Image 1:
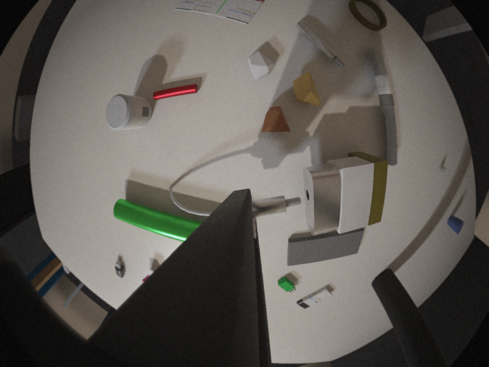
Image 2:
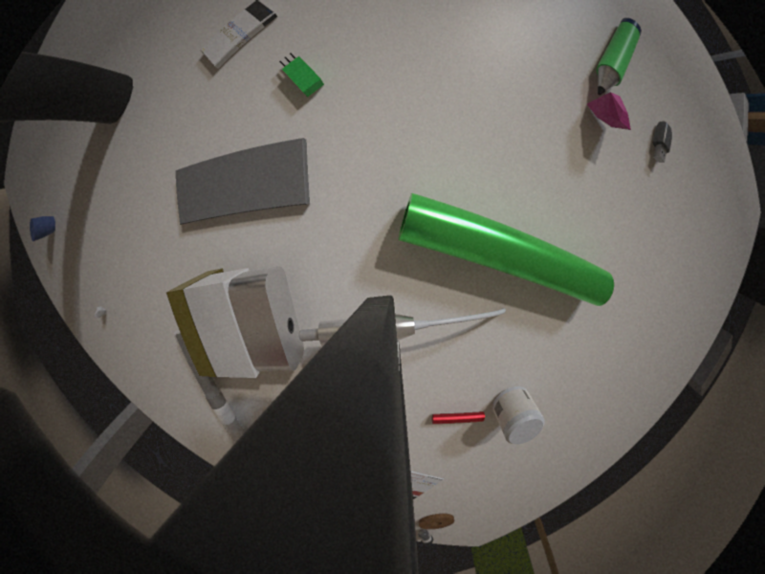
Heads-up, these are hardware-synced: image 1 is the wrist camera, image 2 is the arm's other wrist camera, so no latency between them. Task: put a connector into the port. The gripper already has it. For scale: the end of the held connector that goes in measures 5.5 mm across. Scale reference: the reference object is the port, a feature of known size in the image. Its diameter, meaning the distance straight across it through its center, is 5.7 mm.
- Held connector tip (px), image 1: (300, 200)
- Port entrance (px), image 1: (307, 195)
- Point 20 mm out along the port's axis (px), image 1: (281, 199)
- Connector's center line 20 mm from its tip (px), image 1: (272, 205)
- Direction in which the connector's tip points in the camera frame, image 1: [0.98, -0.17, -0.10]
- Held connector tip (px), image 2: (300, 335)
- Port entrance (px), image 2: (290, 325)
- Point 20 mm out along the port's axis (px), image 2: (328, 322)
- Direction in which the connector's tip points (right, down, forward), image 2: [-0.99, 0.11, 0.08]
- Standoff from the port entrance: 7.9 mm
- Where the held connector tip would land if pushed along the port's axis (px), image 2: (285, 336)
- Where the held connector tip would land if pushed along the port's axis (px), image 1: (311, 198)
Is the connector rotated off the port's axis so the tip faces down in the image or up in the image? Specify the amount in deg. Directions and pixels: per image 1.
0°
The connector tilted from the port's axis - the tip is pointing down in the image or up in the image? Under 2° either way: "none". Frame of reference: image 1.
none
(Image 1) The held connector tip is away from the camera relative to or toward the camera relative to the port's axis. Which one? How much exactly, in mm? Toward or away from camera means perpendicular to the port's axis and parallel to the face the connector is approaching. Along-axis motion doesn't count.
8.9 mm toward
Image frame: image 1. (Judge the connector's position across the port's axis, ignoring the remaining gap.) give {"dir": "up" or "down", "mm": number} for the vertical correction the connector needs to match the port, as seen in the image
{"dir": "up", "mm": 2.9}
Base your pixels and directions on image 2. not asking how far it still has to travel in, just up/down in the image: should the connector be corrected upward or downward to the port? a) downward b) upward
b
